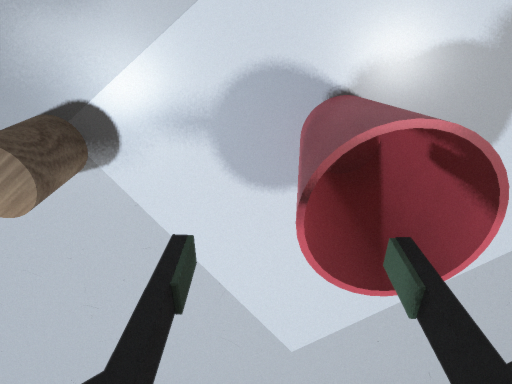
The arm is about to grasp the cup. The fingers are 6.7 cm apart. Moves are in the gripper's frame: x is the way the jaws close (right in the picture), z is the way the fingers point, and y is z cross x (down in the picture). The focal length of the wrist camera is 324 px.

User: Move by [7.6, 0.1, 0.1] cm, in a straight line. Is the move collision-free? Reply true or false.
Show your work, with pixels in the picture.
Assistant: Path of the gripper's tip: [290, 250] to [506, 253]
Height above the table: 13.8 cm to 13.8 cm
Nothing is in the way.
Answer: true

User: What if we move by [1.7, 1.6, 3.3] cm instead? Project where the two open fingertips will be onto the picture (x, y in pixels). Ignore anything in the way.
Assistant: [247, 234] and [392, 236]

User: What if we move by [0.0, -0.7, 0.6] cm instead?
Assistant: [196, 223] and [383, 225]

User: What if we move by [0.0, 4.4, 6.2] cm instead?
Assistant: [221, 244] and [336, 245]

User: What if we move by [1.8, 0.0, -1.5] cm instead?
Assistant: [243, 278] and [459, 282]

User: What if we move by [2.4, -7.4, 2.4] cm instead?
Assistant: [265, 13] and [480, 13]

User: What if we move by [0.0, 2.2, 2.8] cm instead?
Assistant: [210, 250] and [356, 252]

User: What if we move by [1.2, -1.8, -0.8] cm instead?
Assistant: [226, 218] and [446, 220]

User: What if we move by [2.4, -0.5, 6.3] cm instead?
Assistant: [263, 167] and [393, 168]
